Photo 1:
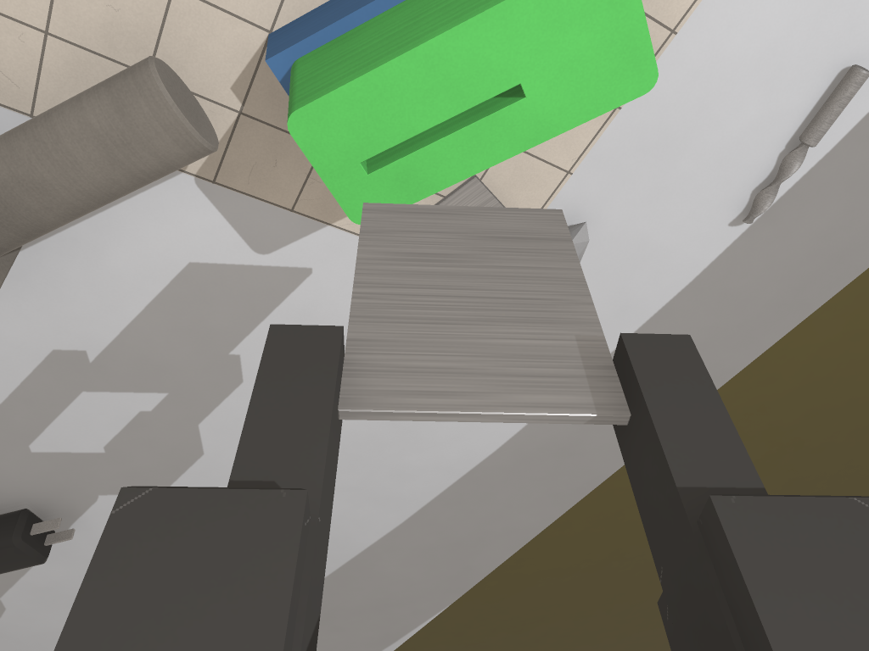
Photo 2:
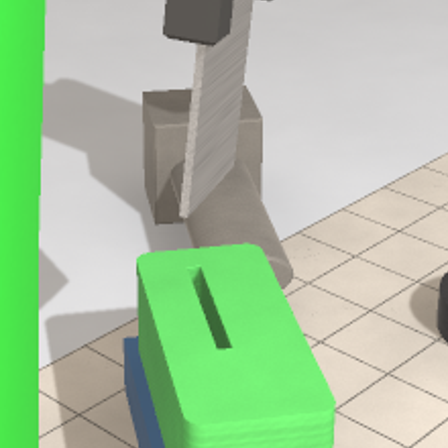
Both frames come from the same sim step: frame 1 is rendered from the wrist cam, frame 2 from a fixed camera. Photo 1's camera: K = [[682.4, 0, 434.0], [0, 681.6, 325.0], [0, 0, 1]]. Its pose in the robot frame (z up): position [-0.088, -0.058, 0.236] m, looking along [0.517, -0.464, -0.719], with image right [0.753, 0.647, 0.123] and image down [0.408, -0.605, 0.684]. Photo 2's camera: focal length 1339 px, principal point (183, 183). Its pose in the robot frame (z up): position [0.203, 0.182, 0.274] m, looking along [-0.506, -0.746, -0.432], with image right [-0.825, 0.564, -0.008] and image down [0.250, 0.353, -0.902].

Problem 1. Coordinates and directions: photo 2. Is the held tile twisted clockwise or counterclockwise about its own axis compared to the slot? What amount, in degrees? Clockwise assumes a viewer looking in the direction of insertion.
Clockwise, 28°
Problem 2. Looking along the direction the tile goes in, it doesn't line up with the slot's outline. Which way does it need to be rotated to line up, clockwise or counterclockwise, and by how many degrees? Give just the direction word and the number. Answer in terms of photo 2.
counterclockwise 28
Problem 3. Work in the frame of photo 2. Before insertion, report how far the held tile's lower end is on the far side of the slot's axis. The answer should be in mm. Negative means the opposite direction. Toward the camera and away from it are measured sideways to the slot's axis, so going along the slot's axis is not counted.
0
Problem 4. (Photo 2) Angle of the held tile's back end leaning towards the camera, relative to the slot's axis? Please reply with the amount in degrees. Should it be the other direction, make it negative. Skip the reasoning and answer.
-5
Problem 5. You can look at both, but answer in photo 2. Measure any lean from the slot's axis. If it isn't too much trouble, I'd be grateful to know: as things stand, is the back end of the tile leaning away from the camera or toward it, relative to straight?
Away
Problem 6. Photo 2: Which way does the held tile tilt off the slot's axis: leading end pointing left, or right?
Left
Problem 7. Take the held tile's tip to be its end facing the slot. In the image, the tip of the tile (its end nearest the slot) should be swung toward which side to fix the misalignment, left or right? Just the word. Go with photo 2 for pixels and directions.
right
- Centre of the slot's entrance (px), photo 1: (441, 131)
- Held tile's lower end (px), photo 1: (462, 210)
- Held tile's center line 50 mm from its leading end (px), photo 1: (477, 341)
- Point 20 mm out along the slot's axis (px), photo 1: (451, 167)
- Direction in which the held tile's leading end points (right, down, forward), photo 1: [-0.02, -0.63, 0.78]
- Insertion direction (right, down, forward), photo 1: [-0.12, -0.68, 0.72]
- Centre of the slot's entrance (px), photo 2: (208, 305)
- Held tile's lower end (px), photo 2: (208, 190)
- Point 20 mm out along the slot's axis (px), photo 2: (208, 249)
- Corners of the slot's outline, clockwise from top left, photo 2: (187, 267), (200, 266), (232, 347), (217, 349)
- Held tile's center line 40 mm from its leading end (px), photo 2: (222, 62)
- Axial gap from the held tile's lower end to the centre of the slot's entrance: 40 mm
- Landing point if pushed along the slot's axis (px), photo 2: (208, 305)
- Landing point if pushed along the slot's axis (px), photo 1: (441, 131)
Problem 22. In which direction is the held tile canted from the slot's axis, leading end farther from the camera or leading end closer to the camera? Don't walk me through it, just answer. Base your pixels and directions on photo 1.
Farther
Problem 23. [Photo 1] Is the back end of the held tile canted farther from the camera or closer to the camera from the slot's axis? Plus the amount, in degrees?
Closer, 6°
